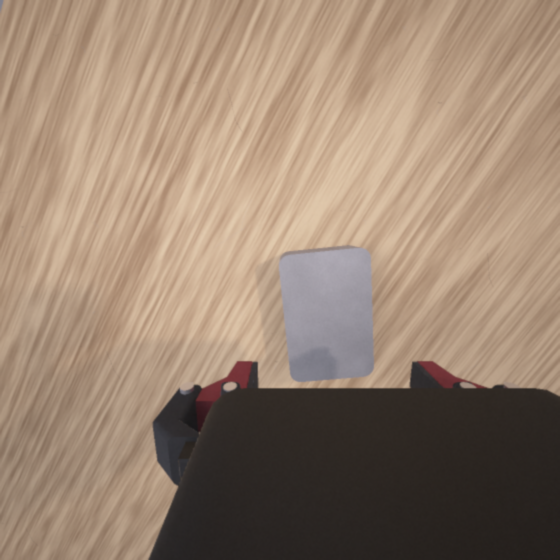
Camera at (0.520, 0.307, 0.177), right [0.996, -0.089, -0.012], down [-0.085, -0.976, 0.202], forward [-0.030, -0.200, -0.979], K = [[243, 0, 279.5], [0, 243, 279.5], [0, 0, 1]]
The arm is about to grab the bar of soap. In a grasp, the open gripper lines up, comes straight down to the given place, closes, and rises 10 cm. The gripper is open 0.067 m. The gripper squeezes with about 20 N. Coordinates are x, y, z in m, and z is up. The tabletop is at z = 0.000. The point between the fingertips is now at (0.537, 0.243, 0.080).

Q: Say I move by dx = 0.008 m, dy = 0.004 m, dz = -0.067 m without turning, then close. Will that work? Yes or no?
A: Yes

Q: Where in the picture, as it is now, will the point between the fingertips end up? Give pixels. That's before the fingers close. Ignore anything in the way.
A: (325, 313)

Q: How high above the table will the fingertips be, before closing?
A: 0.013 m

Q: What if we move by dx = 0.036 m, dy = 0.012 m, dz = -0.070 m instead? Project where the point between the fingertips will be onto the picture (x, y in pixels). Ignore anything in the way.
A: (363, 297)

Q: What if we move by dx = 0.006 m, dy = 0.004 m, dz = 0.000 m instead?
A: (347, 363)

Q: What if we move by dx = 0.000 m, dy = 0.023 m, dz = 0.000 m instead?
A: (331, 325)

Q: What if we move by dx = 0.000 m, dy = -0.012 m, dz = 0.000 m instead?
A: (335, 396)

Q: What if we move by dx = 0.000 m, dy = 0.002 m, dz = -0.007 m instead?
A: (330, 362)

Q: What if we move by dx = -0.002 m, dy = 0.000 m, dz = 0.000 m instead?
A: (330, 374)

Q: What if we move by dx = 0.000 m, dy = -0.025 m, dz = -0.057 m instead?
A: (318, 358)
